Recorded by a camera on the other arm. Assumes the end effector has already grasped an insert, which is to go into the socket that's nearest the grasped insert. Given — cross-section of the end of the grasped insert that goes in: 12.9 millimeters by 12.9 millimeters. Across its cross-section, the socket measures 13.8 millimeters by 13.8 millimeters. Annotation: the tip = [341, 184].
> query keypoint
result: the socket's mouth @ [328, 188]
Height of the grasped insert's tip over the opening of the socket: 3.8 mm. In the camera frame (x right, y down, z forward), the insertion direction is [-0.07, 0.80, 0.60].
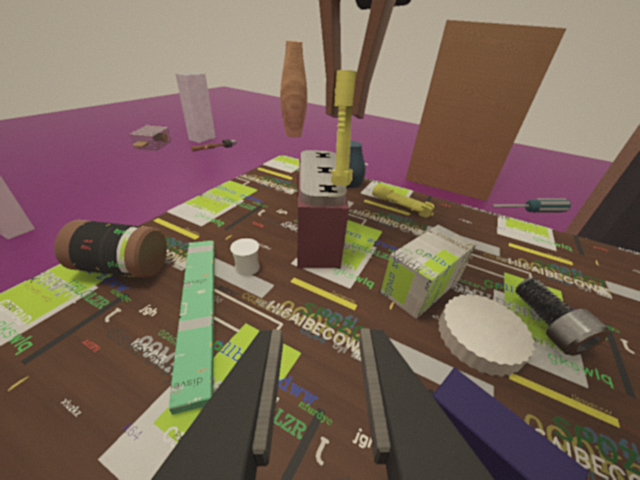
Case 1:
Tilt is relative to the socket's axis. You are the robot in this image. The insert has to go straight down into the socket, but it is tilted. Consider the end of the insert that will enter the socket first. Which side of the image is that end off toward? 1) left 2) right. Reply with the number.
2
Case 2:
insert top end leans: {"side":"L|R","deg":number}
{"side":"L","deg":3.0}
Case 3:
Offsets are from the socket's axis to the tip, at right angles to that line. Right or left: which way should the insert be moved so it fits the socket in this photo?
left
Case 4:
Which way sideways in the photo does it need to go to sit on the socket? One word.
left
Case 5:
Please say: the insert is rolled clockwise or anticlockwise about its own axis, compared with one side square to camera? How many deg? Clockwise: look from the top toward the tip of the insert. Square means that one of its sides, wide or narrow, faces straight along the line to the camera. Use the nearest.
Hard to tell from this view: somewhere between 20.0° clockwise and 9.0° anticlockwise. I'd look again from closer, or from another side.
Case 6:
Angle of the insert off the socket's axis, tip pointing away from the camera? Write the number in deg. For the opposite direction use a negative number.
-14.0
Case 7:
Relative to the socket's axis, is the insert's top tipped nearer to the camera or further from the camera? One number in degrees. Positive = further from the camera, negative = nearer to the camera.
14.0
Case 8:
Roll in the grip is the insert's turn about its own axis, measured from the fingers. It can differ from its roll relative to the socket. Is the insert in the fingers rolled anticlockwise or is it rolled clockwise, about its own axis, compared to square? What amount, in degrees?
Unclear from this view: probably between 13.0° clockwise and 15.0° anticlockwise. I'd look again from closer, or from another side.
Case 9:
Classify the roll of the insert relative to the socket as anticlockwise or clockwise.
clockwise
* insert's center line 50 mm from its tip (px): [345, 113]
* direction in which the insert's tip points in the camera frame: [-0.04, 0.92, 0.39]
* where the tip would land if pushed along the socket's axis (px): [340, 188]
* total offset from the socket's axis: 10.0 mm
